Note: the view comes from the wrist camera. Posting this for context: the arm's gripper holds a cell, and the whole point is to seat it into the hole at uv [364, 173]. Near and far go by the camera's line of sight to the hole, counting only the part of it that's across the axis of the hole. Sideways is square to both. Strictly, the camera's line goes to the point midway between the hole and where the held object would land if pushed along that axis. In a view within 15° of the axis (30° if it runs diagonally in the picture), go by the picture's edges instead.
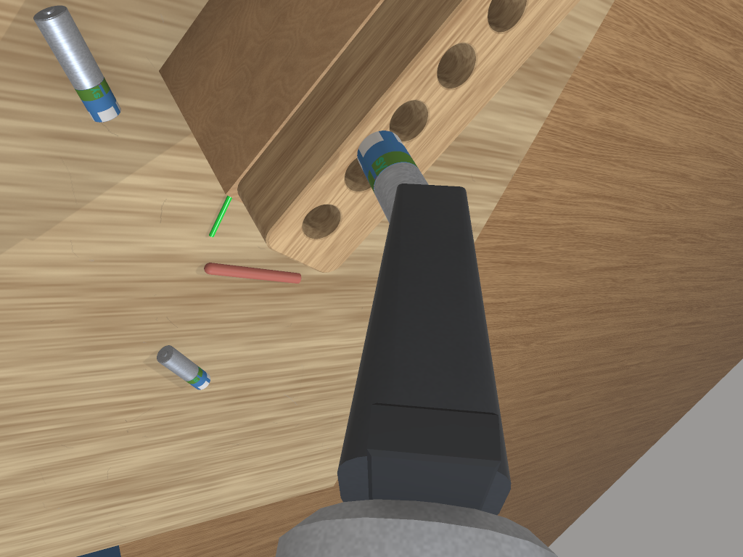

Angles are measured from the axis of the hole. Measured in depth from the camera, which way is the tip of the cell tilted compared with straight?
Away from the camera
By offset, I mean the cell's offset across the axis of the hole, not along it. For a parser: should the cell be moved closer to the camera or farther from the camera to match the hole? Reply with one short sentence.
It should be moved farther from the camera.
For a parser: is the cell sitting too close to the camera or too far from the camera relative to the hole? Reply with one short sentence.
It is too close to the camera.
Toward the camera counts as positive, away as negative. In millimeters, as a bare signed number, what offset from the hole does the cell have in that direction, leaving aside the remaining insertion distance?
14.3
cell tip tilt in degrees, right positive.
9
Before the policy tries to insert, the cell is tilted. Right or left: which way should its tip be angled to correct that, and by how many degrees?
Left, 9 degrees
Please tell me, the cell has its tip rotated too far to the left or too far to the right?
Too far to the right.
